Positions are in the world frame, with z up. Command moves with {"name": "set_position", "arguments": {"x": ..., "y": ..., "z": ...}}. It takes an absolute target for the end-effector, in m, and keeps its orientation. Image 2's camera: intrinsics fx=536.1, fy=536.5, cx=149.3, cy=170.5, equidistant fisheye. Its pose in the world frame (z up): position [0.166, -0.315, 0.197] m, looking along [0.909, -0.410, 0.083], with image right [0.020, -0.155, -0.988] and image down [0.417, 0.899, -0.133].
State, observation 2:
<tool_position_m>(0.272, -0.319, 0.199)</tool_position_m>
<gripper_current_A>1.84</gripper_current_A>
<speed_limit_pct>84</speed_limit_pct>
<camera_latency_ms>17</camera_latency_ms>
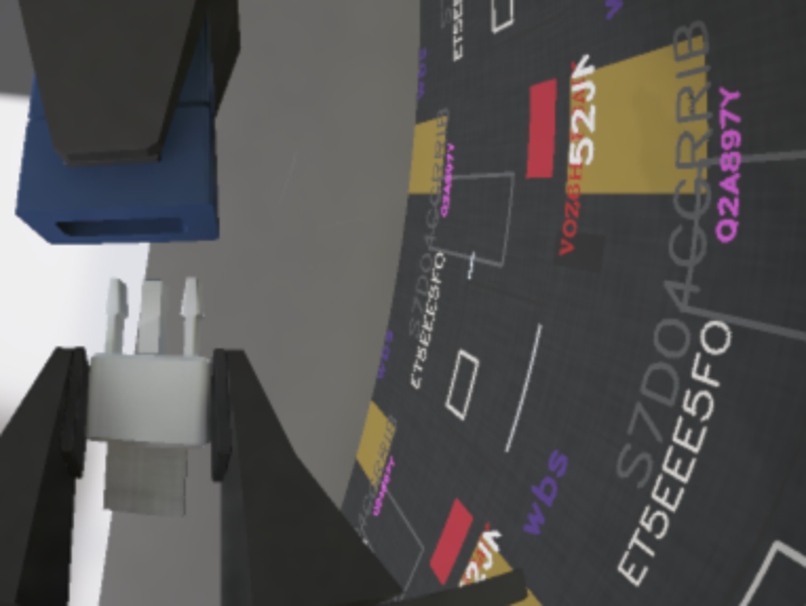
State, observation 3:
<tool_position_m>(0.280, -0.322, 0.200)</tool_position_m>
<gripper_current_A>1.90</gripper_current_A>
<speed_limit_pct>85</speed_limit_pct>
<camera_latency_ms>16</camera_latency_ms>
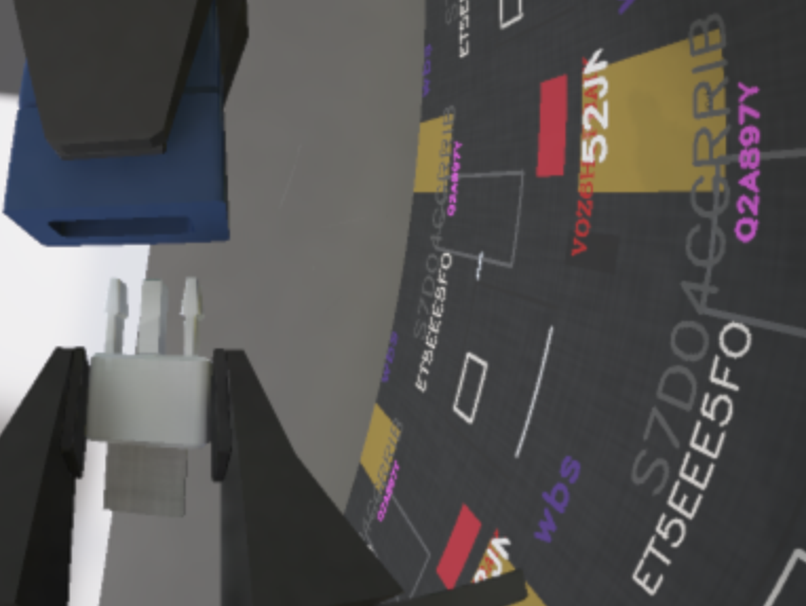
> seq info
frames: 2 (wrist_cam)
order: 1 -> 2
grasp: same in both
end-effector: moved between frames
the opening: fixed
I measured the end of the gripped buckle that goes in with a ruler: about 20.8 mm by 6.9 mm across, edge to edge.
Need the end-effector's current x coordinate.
0.280 m
